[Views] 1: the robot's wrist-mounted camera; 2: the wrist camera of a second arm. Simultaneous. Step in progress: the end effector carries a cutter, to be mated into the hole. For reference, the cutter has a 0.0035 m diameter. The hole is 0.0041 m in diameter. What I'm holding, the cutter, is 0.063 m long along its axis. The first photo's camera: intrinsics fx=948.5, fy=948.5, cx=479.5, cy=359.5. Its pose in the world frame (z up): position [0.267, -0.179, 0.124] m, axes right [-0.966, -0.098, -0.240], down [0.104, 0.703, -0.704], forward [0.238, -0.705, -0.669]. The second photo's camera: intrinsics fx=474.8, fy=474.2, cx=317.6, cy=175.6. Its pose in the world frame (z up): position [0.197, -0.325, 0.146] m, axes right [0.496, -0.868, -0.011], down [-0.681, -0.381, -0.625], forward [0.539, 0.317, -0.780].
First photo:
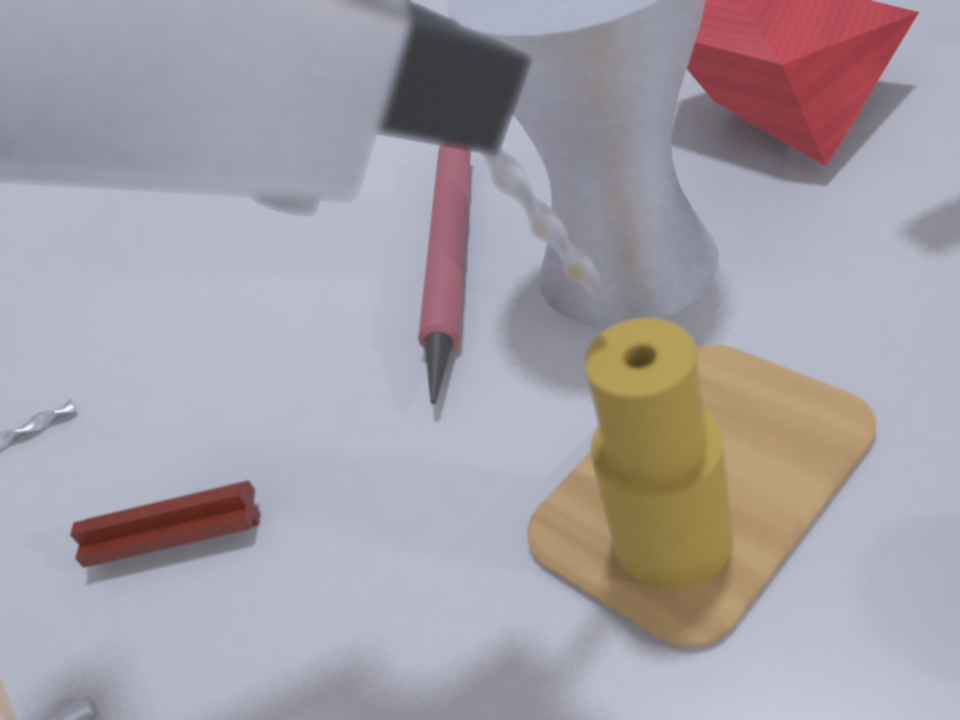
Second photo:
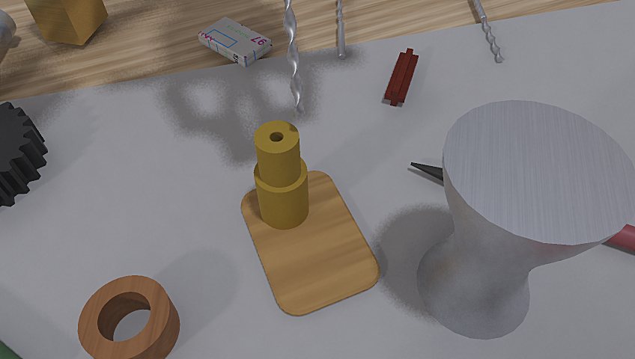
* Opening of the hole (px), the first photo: (639, 355)
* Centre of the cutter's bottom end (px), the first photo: (592, 286)
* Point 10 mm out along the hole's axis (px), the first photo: (628, 294)
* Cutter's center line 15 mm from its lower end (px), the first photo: (537, 214)
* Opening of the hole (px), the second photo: (276, 136)
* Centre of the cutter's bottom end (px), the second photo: (299, 115)
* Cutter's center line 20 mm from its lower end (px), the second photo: (292, 48)
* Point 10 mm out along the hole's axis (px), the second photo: (273, 112)
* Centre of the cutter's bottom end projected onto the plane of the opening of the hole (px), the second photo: (300, 133)
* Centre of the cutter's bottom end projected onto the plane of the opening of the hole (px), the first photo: (601, 329)
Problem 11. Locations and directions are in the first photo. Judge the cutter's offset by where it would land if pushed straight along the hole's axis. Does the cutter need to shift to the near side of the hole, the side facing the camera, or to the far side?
near
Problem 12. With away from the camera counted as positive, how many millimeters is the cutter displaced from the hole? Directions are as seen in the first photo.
6.1 mm
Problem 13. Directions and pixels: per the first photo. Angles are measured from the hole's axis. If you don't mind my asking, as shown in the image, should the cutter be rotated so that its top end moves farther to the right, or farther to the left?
Its top end should move 17° farther to the right.
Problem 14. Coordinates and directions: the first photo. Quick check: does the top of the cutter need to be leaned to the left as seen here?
No.
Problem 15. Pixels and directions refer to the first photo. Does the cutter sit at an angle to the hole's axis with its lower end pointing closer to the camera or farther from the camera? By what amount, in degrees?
11 degrees farther
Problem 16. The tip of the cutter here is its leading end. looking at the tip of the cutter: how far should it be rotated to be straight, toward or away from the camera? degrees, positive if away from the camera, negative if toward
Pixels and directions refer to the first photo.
-11°
